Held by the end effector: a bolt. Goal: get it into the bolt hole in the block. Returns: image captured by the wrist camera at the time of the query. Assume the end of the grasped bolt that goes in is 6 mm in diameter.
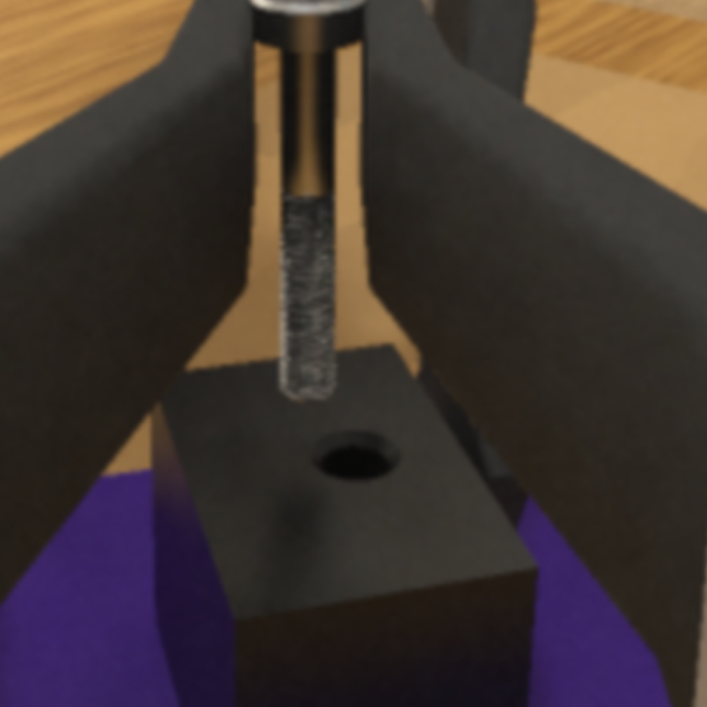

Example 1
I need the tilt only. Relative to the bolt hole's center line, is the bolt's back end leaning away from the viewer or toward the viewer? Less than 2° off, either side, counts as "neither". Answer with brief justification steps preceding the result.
If it were straight, the bolt would be seen about 59° from end-on
It's seen about 60° from end-on
Its back end leans 60 - 59 = 1° away from the viewer, so its leading end points toward the viewer
So: neither
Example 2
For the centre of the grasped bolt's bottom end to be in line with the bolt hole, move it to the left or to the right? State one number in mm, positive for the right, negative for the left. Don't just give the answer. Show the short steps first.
Leading end at (307, 388), bolt hole at (355, 455)
Gap along the axis ≈ 7.5 mm
Pushed straight in, it lands at (306, 448)
Its miss has a component of 48.2 px to the left
Scale that way ≈ 9.26 px/mm
Offset = 48.2 / 9.26 = 5.2 mm
So: 5.2
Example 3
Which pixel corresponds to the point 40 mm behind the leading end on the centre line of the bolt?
(308, 29)
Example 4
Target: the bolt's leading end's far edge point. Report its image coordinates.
(308, 374)
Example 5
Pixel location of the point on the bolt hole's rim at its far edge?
(354, 435)
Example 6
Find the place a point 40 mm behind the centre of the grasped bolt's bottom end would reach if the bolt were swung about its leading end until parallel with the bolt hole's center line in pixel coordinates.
(312, 32)
